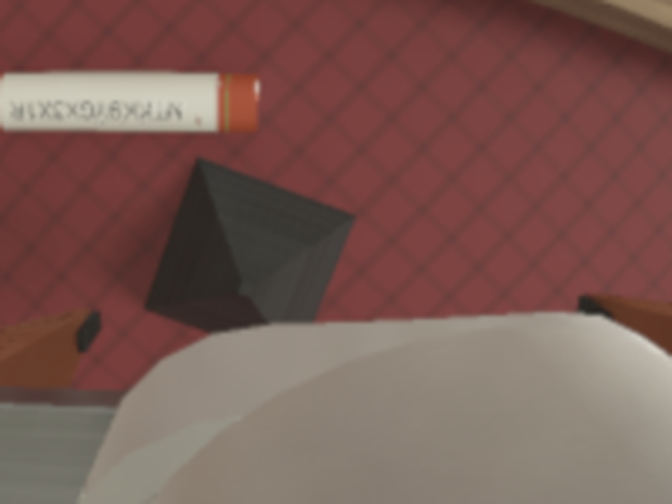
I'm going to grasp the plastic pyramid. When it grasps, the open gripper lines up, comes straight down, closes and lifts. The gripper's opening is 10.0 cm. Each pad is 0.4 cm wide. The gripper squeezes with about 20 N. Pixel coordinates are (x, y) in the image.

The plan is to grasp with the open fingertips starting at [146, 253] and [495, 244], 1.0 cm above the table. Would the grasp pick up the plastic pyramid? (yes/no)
no
